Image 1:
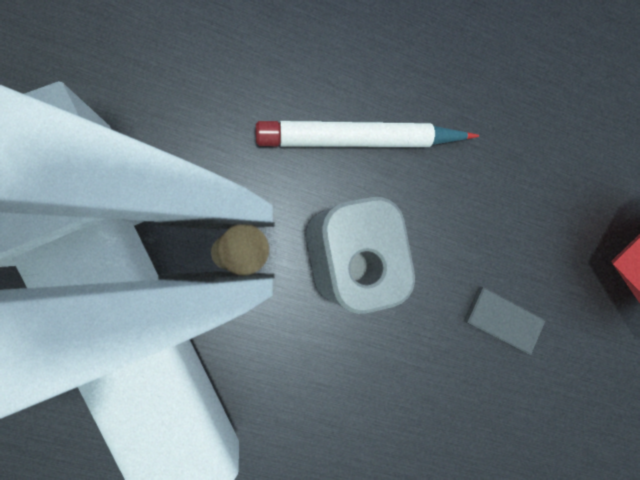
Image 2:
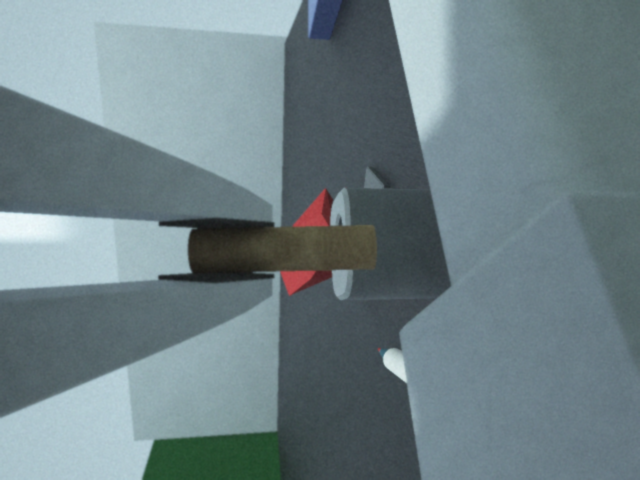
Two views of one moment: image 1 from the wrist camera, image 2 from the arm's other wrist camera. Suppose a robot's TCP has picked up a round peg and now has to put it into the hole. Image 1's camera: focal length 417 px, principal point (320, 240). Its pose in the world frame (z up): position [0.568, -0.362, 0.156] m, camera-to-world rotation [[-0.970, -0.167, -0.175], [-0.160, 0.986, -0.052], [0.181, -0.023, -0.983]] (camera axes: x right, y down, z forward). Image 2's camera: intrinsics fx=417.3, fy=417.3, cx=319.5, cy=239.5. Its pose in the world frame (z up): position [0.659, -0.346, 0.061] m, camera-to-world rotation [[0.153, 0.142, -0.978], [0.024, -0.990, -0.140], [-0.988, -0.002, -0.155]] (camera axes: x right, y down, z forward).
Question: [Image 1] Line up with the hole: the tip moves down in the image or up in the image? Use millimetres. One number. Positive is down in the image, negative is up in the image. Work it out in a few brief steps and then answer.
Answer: Tip at (228, 252), hole at (367, 268)
Gap along the axis ≈ 0.7 mm
Pushed straight in, it lands at (229, 252)
Its miss has a component of 16.5 px up in the image
Scale that way ≈ 3.41 px/mm
Offset = 16.5 / 3.41 = 4.8 mm
=> 4.8
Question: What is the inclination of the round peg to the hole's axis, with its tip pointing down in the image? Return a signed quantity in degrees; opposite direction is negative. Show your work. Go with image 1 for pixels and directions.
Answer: Tip at (228, 252)
30 mm back along its center line: (239, 250)
If it were straight, that would be at (224, 253)
The difference has a component of 2.9 px up in the image
At about 4.69 px/mm, that's 2.9 / 4.69 = 0.6 mm
Its back end leans asin(0.6 / 30) = 1° that way, so its tip points down in the image
=> 1
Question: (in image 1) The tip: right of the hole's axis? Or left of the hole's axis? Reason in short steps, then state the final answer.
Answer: Tip at (228, 252), hole at (367, 268)
Gap along the axis ≈ 0.7 mm
Pushed straight in, it lands at (229, 252)
Its miss has a component of 138.6 px left
Scale that way ≈ 3.38 px/mm
Offset = 138.6 / 3.38 = 41.0 mm
=> left
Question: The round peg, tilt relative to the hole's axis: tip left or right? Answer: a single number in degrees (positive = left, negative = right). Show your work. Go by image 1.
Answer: Tip at (228, 252)
30 mm back along its center line: (239, 250)
If it were straight, that would be at (224, 253)
The difference has a component of 15.6 px right
At about 4.79 px/mm, that's 15.6 / 4.79 = 3.3 mm
Its back end leans asin(3.3 / 30) = 6° that way, so its tip points left
=> 6
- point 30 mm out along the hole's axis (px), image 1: (405, 274)
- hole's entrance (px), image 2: (338, 232)
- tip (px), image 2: (372, 247)
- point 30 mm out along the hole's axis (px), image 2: (242, 231)
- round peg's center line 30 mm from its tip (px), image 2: (235, 250)
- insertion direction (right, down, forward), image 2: [0.99, 0.00, 0.15]
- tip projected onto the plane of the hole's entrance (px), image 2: (375, 247)
